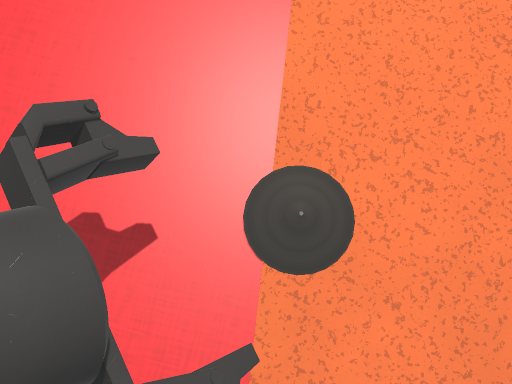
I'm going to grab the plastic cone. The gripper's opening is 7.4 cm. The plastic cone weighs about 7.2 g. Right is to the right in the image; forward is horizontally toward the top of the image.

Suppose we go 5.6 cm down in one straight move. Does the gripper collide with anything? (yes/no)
yes
